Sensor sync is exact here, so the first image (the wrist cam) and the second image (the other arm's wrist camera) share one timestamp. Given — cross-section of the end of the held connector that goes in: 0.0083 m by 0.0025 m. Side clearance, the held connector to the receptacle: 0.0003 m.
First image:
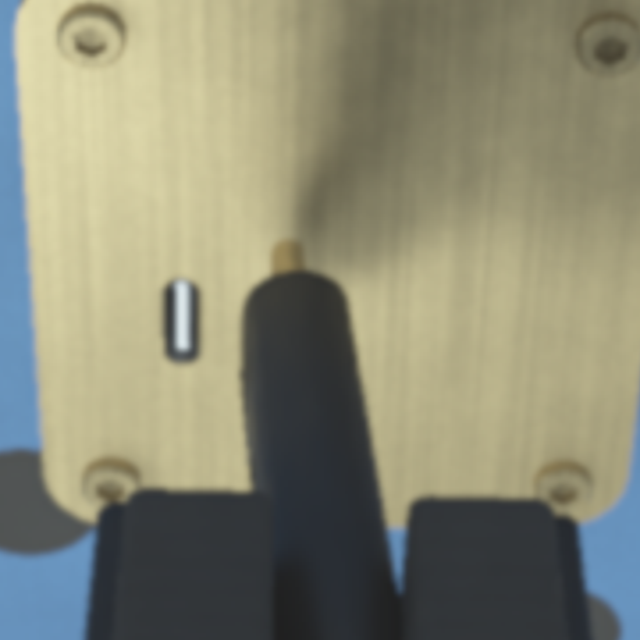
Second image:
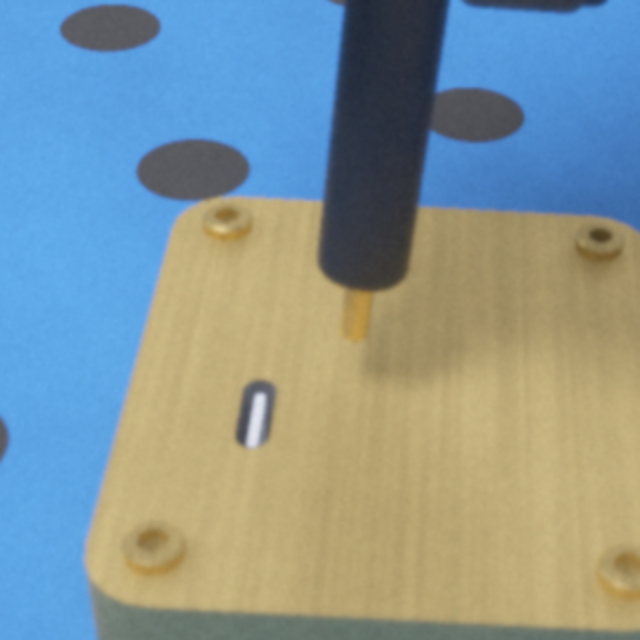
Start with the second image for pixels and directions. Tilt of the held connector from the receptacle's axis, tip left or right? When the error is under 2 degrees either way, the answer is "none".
Left
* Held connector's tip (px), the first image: (285, 282)
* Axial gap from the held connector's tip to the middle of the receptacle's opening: 5 mm

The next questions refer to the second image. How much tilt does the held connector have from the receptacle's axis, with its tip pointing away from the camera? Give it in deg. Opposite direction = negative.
-2.4
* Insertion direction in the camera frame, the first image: [-0.04, -0.59, 0.81]

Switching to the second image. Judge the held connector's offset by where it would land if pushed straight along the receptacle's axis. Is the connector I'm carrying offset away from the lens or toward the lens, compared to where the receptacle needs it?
It's offset away from the lens.
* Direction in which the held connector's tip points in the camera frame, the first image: [-0.13, -0.54, 0.83]
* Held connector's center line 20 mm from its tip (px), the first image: (309, 455)
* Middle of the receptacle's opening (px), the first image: (181, 322)
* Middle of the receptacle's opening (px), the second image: (256, 412)
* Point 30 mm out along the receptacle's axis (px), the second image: (242, 113)

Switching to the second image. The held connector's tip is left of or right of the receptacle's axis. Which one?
Right

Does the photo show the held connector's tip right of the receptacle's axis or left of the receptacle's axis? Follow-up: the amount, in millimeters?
9 mm right
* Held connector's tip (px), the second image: (356, 315)
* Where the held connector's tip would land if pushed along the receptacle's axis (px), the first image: (286, 242)
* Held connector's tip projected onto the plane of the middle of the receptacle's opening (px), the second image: (355, 357)
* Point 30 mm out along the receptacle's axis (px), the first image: (161, 605)
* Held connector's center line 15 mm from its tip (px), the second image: (375, 170)

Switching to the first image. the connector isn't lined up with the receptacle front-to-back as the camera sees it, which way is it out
forward, toward the camera

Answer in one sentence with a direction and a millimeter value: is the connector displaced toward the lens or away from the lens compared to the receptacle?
It is displaced 8 mm toward the lens.

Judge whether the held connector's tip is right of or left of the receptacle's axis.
Right

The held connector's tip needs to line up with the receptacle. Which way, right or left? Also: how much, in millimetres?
8 mm left
